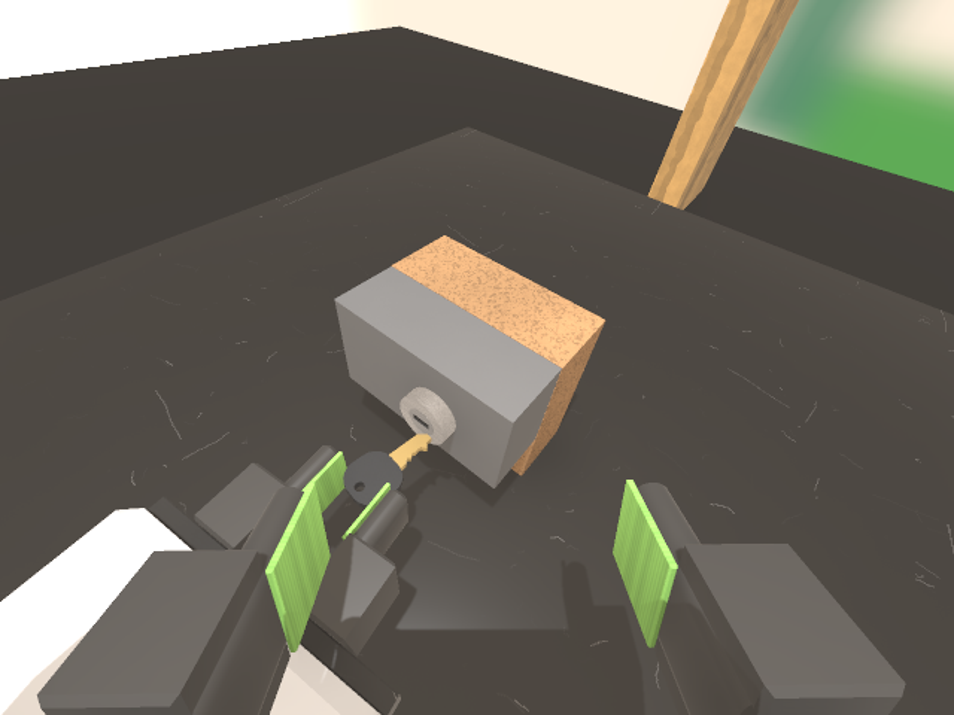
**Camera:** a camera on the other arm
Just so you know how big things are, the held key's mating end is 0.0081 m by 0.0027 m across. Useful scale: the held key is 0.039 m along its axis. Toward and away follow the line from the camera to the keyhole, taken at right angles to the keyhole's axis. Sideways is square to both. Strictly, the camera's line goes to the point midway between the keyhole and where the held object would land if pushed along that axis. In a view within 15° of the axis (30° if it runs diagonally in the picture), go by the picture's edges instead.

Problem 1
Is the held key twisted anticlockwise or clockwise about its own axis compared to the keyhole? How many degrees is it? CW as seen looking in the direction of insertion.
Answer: Hard to tell from this view: somewhere between 29° clockwise and 8° anticlockwise. I'd look again from closer, or from another side.

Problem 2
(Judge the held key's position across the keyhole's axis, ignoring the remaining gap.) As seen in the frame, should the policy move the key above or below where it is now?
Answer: Above

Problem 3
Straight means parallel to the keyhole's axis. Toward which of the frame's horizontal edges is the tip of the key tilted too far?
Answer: Toward the bottom edge

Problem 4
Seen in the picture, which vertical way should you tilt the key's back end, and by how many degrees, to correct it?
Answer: Down, 7°

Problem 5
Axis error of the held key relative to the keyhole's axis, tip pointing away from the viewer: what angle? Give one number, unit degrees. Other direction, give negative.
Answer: -3
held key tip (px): (429, 437)
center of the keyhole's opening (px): (421, 421)
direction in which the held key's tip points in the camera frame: [0.71, -0.47, 0.52]
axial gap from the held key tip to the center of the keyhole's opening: 0.0012 m
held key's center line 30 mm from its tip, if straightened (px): (376, 488)
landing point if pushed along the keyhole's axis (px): (431, 435)
